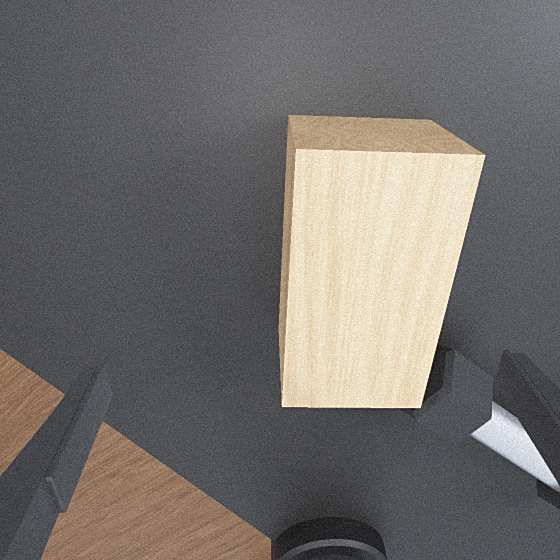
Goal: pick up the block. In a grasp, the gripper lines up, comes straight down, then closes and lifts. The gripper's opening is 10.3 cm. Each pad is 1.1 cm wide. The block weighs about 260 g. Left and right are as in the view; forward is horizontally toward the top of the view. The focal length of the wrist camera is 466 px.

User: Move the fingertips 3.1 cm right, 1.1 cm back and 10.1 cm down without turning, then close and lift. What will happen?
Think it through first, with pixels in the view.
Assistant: Open fingertips: (243, 248) and (463, 241)
Their height above the table: 1.8 cm
Way in: clear.
The fingers overlap it by 4.2 cm from their tips.
Width at the pads: 6.3 cm
Once gripped, the pads press on it head-on.
Weight: about 260 g
Center of mass: (355, 264), 0.4 cm horizontally from the middle of where it's gripped
The pads can hold that.
Answer: It's held firmly, and lifts cleanly.

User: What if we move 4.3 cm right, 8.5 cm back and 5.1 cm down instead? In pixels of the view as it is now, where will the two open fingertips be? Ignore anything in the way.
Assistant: (272, 444) and (499, 436)

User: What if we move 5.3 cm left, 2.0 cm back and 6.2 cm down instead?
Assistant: (29, 314) and (288, 306)

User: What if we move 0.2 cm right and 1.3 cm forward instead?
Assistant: (107, 339) and (517, 325)

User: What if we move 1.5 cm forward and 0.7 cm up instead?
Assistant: (88, 349) and (526, 335)

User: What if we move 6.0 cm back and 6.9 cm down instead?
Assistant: (177, 377) and (402, 369)
